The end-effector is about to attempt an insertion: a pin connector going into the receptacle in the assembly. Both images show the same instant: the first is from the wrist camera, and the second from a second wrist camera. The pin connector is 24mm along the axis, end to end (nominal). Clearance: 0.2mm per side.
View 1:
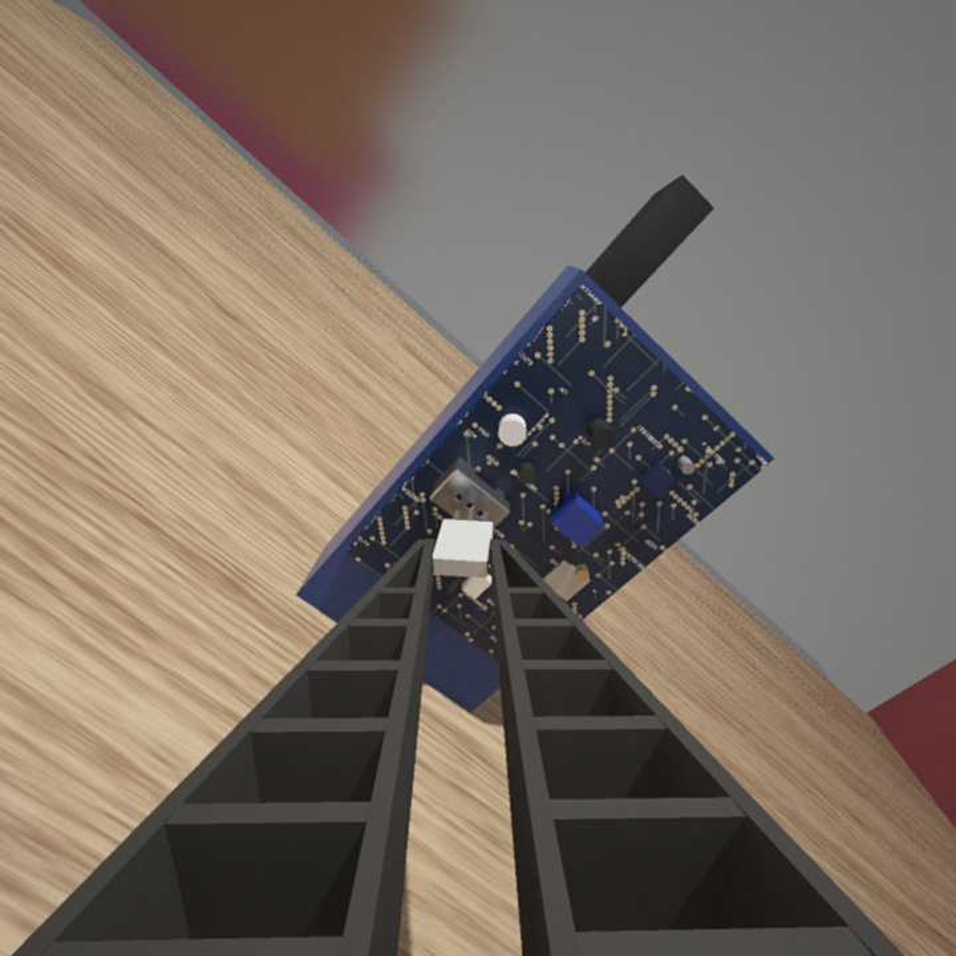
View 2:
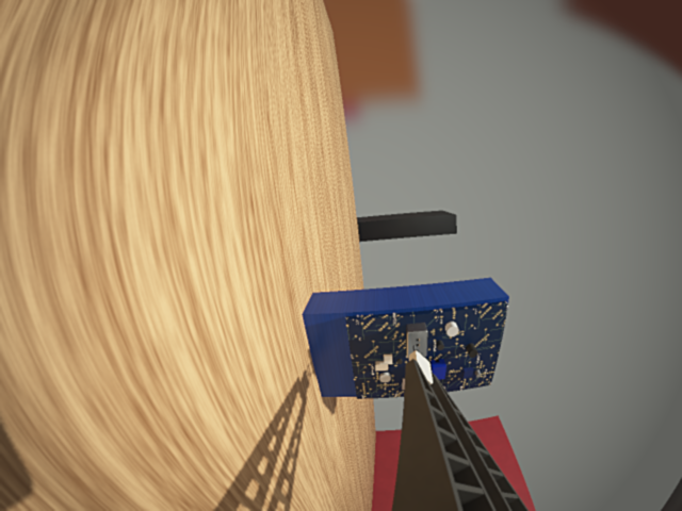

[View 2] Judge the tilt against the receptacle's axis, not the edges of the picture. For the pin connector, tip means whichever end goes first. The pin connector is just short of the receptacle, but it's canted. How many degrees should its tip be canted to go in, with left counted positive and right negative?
+3°
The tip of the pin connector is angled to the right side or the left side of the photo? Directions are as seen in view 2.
It is angled to the right side.
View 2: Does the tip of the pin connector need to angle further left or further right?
Further left
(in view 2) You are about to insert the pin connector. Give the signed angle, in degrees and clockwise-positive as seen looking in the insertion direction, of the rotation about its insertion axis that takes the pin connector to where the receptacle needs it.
+40°
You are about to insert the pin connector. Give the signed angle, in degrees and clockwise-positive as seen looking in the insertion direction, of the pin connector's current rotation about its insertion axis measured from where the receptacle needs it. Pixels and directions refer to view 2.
-40°
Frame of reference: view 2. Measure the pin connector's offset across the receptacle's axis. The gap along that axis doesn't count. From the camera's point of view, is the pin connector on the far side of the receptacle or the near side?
The far side
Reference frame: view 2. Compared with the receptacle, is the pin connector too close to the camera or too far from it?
Too far
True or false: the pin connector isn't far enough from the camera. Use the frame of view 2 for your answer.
False
